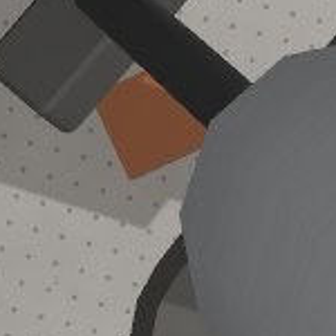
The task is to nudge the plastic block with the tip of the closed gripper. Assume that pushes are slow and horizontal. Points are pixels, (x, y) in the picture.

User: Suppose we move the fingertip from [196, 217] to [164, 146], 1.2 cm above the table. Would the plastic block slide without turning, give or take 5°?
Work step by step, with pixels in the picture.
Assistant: In the picture, it goes mostly up.
The center of mass is at [153, 120].
The push's line passes through the center of mass.
Pushing up, through the center of mass, slides it with almost no turn.
Answer: Yes
